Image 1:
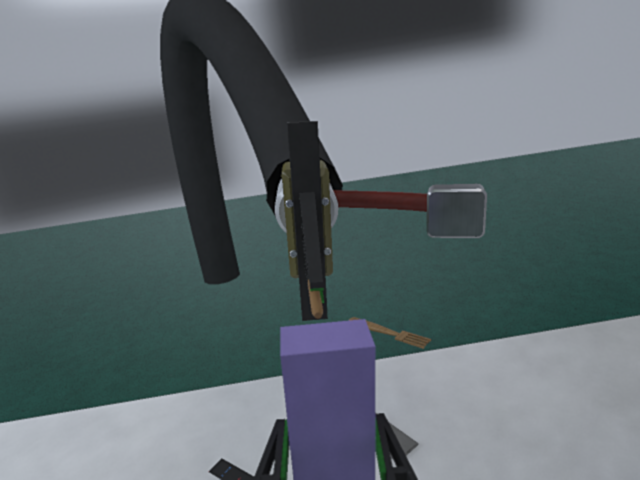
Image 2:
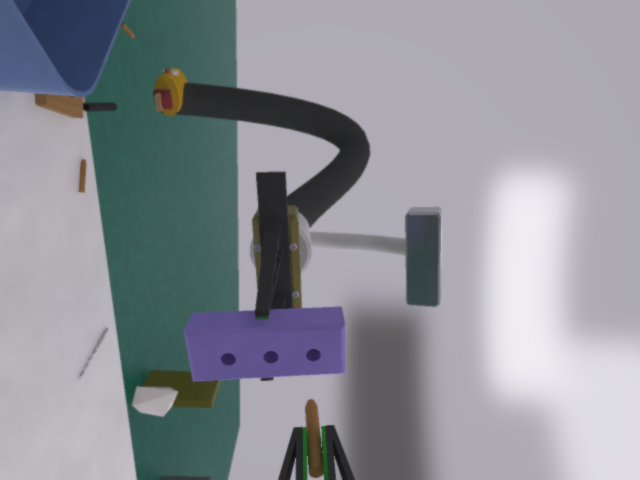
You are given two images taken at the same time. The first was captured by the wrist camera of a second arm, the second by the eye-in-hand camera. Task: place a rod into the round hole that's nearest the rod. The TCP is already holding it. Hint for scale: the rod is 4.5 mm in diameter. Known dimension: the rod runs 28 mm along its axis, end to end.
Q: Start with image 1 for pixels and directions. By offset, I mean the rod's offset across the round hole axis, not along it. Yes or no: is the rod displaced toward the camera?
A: No

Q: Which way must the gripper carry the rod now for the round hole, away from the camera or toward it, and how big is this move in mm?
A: Toward the camera, 1.8 mm.

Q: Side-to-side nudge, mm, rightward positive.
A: -1.2 mm

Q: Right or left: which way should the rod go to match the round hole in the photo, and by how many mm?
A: Left, 1.2 mm

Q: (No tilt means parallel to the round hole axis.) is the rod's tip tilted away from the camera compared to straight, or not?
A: yes

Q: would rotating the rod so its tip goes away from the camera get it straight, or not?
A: no
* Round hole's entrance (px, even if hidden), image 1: (321, 357)
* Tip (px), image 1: (318, 315)
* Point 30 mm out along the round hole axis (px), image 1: (314, 311)
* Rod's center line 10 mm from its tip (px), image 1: (316, 302)
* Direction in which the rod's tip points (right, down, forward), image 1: [0.10, 0.39, -0.92]
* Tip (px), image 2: (310, 402)
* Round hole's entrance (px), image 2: (313, 355)
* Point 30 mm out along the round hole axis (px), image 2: (315, 406)
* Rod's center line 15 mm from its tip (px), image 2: (313, 435)
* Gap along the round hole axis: 29.2 mm
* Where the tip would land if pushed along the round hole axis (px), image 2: (309, 352)
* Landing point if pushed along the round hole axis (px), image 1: (325, 361)
